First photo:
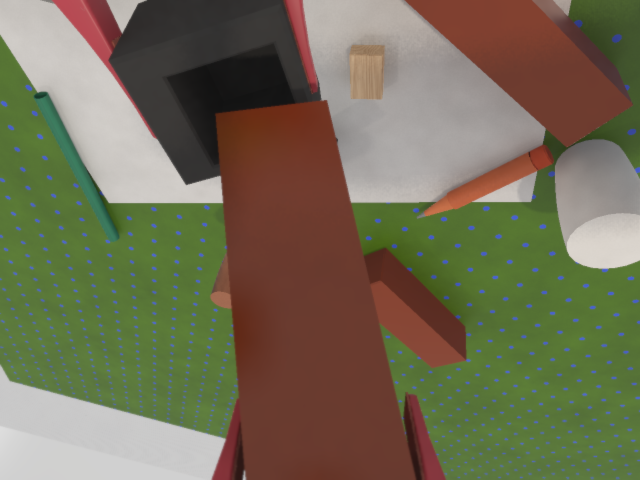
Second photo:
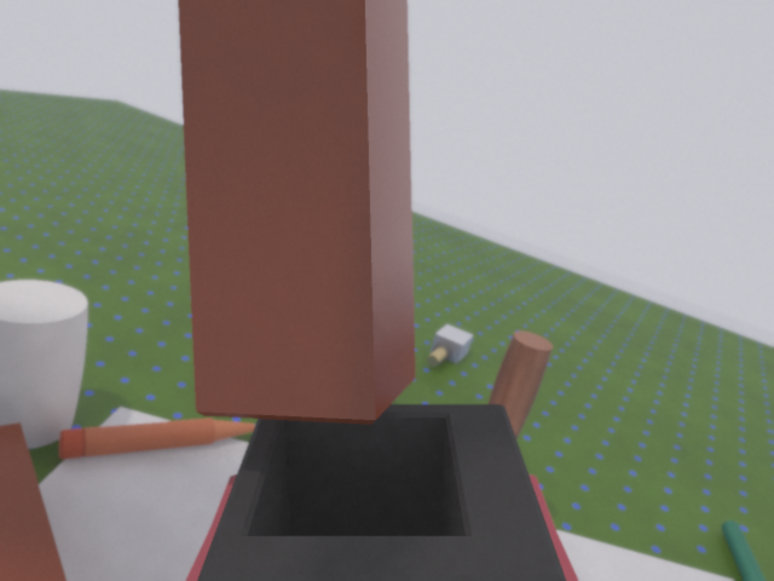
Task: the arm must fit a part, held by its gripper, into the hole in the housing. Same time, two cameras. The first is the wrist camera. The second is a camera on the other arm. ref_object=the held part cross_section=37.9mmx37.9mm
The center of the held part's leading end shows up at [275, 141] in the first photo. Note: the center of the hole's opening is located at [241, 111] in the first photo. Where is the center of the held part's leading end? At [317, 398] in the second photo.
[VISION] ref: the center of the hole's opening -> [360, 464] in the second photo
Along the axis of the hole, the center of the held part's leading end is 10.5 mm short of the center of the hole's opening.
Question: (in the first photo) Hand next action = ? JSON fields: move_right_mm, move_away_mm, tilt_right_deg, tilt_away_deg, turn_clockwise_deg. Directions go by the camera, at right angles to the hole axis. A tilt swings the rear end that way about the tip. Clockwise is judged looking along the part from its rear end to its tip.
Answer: {"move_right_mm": -13.3, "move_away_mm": -5.3, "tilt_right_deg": -8, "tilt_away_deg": -15, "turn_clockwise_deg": -14}

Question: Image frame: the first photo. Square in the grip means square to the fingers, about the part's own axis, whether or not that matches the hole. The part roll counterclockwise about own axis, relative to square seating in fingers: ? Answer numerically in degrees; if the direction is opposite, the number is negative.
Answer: -1
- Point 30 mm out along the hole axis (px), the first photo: [237, 158]
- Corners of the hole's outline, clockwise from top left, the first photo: [165, 78], [273, 44], [308, 140], [214, 166]
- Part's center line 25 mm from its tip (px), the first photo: [284, 196]
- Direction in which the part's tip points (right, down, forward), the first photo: [-0.16, -0.86, 0.48]
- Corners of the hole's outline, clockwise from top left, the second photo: [282, 414], [445, 414], [465, 532], [246, 532]
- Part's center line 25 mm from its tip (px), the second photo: [313, 288]
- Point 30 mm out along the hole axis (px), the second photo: [358, 338]
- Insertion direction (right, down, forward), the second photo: [0.00, 0.94, 0.34]
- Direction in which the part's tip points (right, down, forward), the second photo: [0.02, 1.00, 0.06]
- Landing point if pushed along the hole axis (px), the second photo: [318, 437]
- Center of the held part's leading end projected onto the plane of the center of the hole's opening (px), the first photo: [275, 125]
